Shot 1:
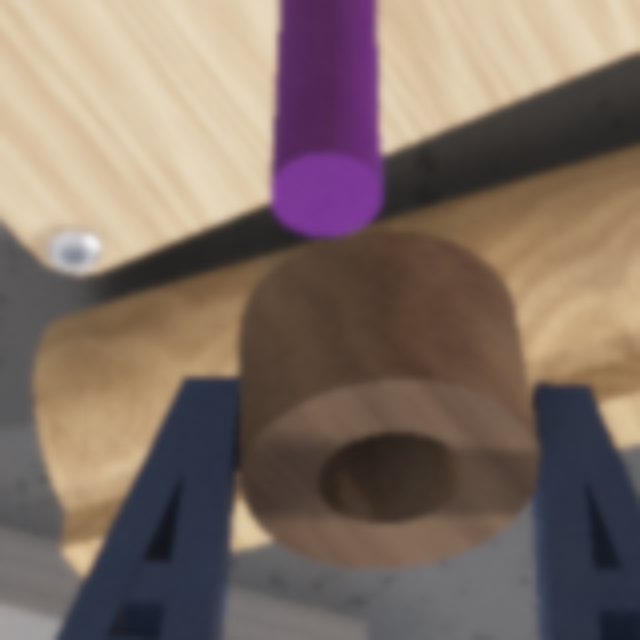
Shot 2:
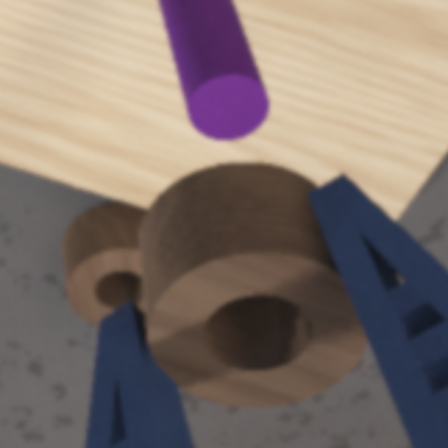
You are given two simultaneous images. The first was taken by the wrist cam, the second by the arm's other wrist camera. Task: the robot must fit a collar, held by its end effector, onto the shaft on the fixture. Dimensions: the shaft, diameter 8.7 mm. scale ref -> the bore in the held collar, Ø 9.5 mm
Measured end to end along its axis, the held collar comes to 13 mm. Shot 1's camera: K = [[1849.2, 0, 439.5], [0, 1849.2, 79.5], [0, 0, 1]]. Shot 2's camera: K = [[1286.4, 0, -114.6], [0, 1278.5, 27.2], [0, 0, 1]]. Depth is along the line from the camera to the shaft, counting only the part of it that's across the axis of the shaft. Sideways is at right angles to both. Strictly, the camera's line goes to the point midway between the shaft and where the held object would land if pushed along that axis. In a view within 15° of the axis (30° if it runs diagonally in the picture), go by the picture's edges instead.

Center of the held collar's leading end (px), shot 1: [378, 326]
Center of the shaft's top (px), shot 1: [325, 195]
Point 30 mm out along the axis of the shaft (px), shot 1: [321, 511]
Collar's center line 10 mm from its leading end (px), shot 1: [388, 440]
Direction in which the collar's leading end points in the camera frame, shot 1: [-0.09, -0.64, 0.76]
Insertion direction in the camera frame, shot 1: [-0.04, -0.63, 0.78]
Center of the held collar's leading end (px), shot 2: [238, 236]
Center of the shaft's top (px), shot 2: [228, 108]
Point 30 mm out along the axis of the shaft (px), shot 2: [289, 304]
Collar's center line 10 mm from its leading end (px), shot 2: [252, 309]
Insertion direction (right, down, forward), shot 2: [0.05, -0.52, 0.86]
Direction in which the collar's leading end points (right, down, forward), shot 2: [0.11, -0.53, 0.84]
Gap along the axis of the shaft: 16.0 mm
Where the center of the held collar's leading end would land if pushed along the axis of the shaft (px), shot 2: [211, 140]
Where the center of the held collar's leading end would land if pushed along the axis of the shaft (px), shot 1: [375, 172]

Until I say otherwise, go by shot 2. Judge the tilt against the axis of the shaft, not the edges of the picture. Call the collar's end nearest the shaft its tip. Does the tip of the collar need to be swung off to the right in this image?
No.

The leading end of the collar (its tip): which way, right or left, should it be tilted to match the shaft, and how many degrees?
Left, 3°

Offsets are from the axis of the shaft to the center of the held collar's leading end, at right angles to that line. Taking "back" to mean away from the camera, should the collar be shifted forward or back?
forward

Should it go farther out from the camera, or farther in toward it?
Farther in toward the camera, 3.6 mm.

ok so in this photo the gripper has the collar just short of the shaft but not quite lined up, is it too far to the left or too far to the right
too far to the left

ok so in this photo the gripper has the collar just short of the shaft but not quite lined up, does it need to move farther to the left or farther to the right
farther to the right
